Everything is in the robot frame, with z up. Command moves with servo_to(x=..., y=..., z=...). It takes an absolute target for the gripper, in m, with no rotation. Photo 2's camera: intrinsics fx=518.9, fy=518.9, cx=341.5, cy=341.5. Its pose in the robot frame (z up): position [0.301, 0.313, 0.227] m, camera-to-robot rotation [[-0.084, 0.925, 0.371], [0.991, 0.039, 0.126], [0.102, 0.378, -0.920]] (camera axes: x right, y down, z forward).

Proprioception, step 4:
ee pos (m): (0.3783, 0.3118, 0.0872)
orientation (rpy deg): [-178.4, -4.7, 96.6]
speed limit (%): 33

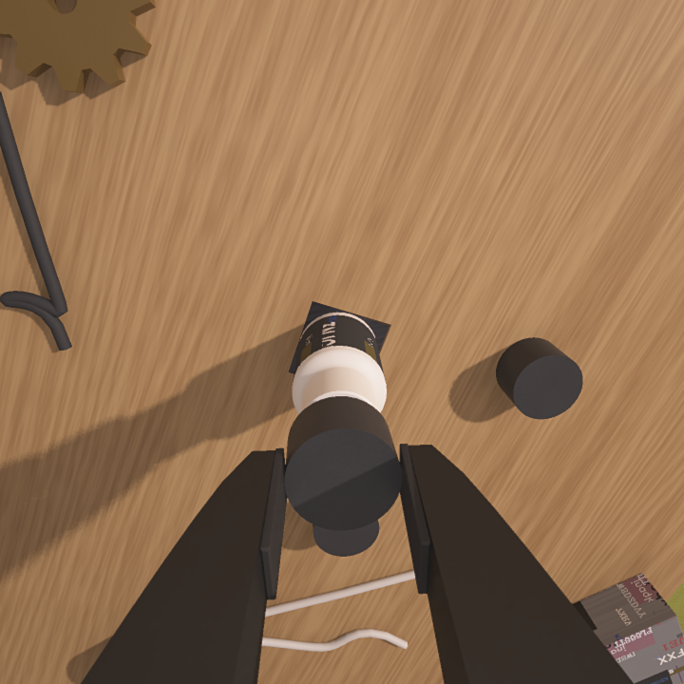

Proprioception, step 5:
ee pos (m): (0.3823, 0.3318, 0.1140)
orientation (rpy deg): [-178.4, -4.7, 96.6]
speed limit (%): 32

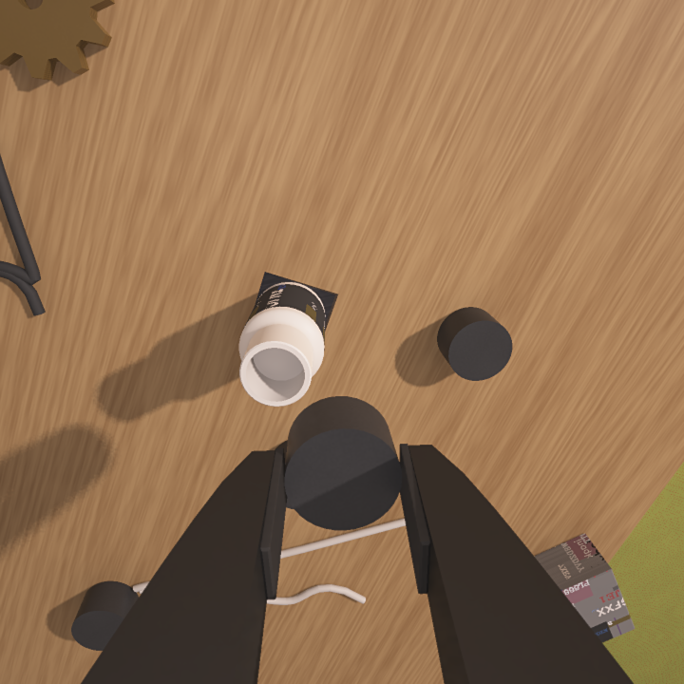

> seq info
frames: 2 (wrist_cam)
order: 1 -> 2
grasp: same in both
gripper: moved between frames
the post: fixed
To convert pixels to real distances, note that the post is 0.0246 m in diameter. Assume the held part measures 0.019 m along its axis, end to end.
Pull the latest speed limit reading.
32%
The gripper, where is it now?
(0.3823, 0.3318, 0.1140)
